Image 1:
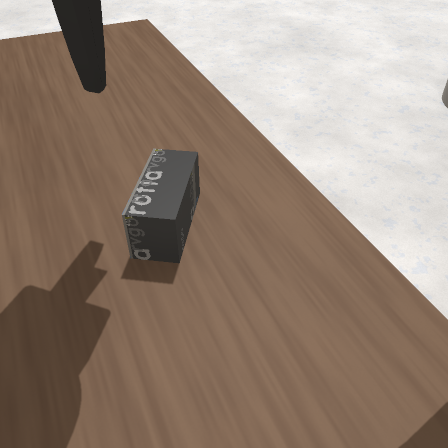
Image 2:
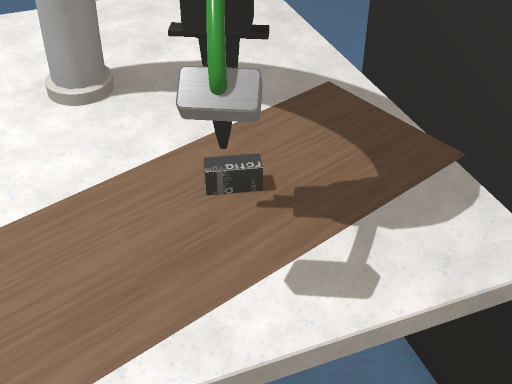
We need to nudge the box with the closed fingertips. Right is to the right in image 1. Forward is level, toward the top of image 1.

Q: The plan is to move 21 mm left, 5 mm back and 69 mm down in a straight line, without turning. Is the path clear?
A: Yes.
